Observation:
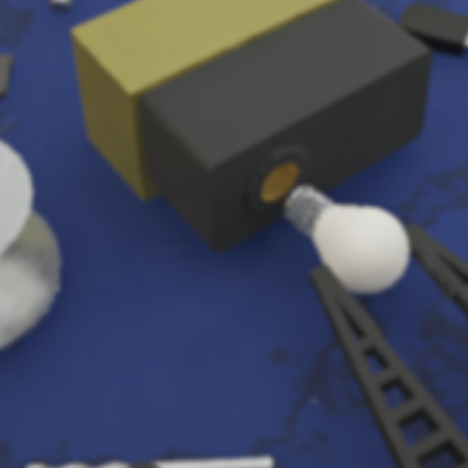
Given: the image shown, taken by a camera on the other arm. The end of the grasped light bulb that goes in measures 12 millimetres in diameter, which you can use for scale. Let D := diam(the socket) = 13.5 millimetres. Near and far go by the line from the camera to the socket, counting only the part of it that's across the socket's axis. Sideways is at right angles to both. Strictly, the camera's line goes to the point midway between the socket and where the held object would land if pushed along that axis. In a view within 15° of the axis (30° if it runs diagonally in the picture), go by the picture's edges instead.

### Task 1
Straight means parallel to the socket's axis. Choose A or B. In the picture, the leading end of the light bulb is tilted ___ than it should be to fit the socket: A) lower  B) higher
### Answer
A
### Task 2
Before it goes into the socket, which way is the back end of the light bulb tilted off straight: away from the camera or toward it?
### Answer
The back end is tilted 4.4° away from the camera.
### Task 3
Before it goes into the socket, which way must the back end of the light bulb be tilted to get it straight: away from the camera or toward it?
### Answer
The back end must be tilted 4.4° toward the camera.
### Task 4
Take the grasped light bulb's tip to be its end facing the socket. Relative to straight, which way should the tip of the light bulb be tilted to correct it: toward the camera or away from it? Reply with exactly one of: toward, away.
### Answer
away
